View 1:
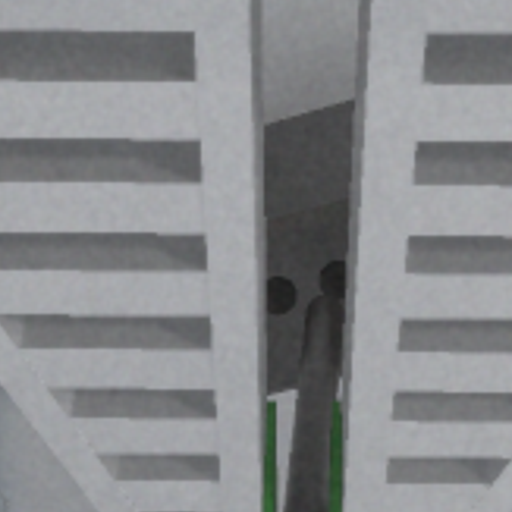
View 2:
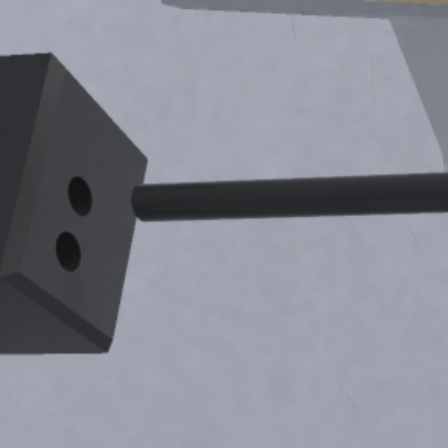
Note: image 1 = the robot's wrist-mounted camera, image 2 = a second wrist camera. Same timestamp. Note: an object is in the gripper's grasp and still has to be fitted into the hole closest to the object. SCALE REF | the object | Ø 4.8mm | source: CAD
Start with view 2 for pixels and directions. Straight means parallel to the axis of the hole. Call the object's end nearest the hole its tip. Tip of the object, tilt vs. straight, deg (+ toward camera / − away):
-3°

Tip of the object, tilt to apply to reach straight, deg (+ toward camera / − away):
3°

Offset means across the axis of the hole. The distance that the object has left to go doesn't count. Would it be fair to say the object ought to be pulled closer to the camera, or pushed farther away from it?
pushed

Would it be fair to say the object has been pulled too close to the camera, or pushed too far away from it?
pulled

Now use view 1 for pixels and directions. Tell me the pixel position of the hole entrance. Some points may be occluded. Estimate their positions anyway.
(338, 280)

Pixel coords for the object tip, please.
(325, 313)

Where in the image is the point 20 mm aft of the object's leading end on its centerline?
(317, 389)

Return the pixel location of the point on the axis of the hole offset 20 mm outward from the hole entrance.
(339, 356)

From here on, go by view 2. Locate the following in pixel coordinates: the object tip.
(142, 203)

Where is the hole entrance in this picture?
(80, 196)

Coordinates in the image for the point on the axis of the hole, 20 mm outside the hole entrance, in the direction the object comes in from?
(223, 190)

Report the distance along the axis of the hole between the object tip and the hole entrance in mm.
9.4 mm

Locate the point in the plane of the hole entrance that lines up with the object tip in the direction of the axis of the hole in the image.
(75, 205)

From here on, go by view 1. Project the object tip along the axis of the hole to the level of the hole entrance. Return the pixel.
(324, 279)

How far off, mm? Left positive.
1.8 mm

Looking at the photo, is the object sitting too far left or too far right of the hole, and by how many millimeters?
Too far left, 1.8 mm
